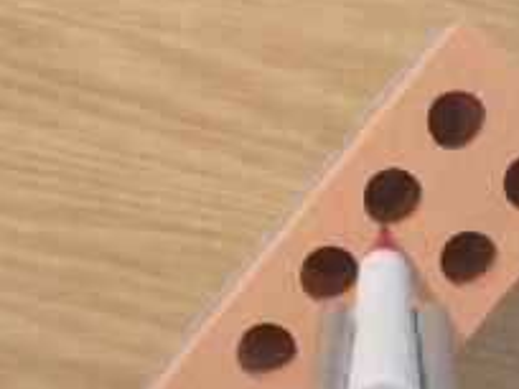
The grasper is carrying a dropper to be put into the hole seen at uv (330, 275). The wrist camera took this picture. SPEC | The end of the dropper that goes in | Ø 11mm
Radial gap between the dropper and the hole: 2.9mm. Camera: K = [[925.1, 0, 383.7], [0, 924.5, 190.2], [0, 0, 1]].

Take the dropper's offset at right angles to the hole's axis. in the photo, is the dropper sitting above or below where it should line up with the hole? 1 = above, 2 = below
1
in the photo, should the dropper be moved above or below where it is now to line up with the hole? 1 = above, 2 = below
2
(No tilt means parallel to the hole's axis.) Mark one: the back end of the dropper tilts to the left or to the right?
left
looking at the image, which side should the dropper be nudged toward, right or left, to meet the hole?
left
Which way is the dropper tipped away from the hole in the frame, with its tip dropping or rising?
rising
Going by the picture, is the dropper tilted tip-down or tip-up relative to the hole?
tip-up
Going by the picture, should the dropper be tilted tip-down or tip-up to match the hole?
tip-down
